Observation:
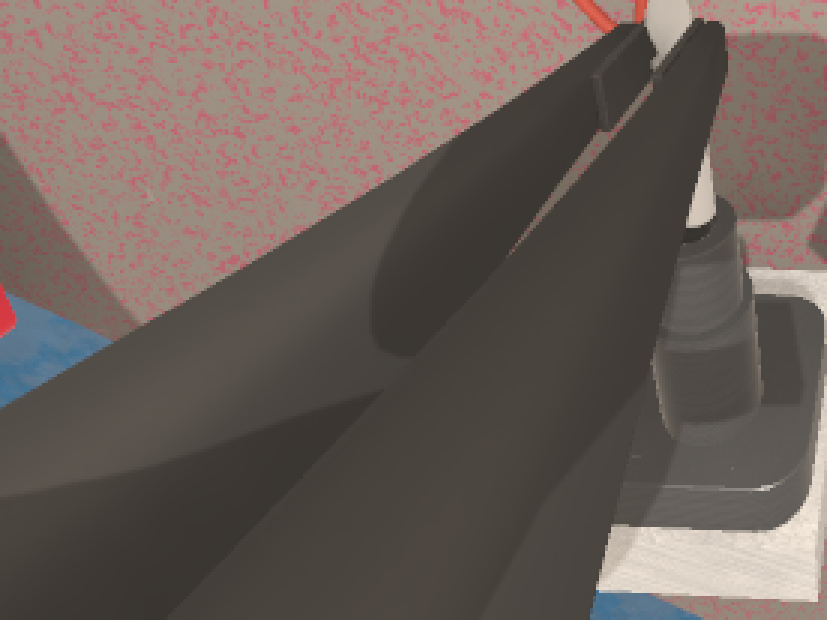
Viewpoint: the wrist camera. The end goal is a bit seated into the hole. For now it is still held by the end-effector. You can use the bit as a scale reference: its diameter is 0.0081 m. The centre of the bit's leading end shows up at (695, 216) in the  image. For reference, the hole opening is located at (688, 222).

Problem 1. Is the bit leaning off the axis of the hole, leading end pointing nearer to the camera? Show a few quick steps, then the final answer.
If it were straight, the bit would be seen about 47° from end-on
It's seen about 54° from end-on
Its tail end leans 54 - 47 = 7° further from the camera, so its leading end points nearer to the camera
So: Yes
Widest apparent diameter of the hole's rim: 50 px
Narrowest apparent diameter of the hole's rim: 33 px
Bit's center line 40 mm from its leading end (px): (671, 35)
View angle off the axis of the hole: 47 deg
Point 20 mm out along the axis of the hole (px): (677, 142)

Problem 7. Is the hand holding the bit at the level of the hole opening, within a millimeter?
Yes
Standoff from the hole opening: 0.5 mm
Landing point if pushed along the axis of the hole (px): (696, 218)
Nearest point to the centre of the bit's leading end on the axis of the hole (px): (688, 220)
